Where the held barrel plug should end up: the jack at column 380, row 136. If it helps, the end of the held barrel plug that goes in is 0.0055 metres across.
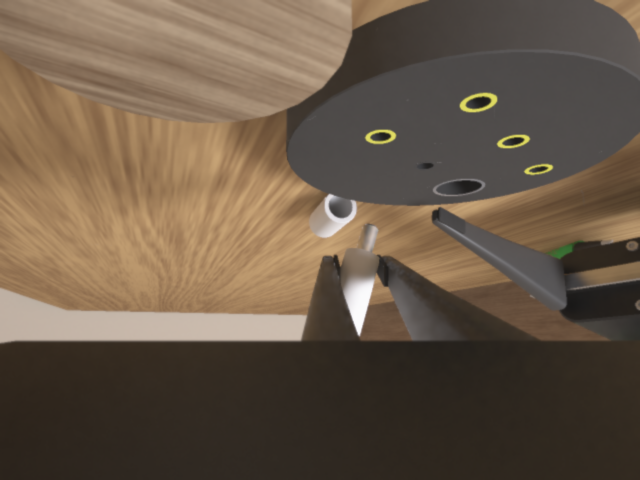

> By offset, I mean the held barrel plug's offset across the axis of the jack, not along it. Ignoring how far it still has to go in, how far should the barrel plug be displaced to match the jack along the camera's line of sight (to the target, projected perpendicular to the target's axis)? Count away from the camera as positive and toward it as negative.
-27.8 mm
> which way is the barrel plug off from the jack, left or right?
left
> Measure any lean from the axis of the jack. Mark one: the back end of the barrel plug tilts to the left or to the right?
left
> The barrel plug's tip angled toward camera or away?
away
